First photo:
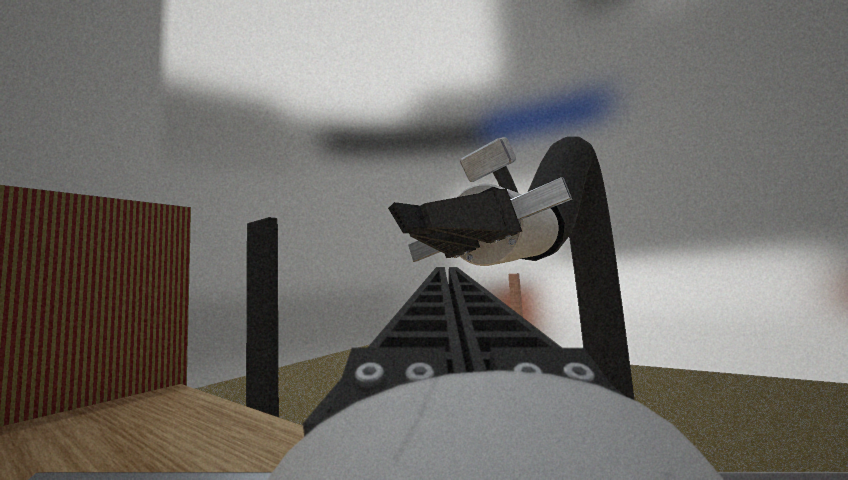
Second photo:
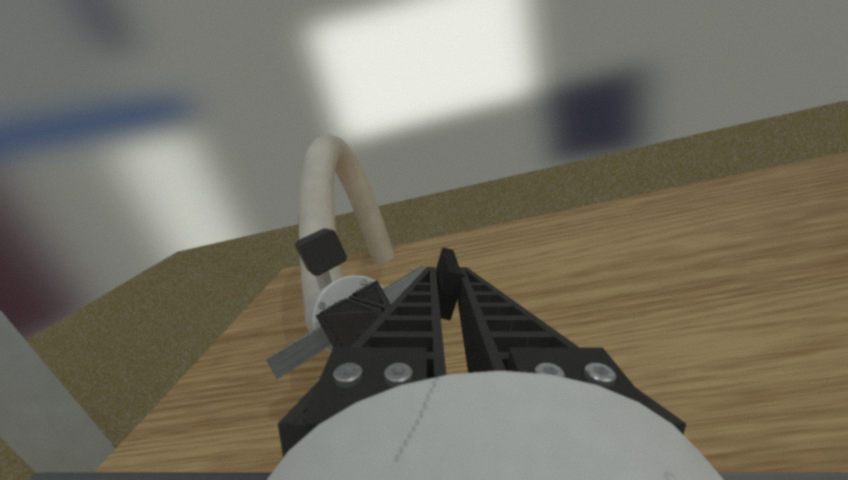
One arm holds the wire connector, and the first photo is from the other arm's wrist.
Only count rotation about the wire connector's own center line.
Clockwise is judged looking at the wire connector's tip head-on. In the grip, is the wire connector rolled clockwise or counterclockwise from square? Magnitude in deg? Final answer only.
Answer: Counterclockwise, 15°
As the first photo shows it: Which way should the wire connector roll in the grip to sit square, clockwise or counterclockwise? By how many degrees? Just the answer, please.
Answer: Clockwise, 15°
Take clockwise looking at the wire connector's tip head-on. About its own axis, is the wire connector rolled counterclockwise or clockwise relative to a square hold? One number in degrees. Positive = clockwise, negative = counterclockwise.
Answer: -15
